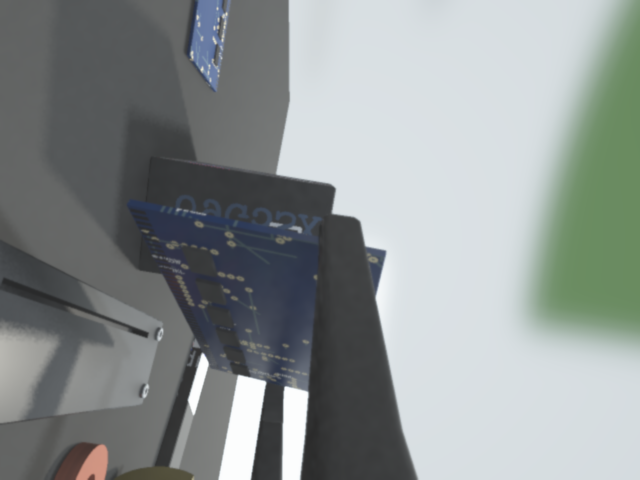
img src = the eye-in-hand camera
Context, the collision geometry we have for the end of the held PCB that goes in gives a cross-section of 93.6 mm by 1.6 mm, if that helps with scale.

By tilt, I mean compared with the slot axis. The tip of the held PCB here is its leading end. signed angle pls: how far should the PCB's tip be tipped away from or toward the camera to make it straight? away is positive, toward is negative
-8°
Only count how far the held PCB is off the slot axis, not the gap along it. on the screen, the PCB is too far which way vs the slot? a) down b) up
b
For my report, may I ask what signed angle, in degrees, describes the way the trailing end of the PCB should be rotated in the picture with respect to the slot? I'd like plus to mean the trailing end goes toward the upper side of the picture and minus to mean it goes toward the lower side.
+4°
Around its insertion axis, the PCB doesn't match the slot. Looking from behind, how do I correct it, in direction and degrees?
Counter-clockwise by 17°
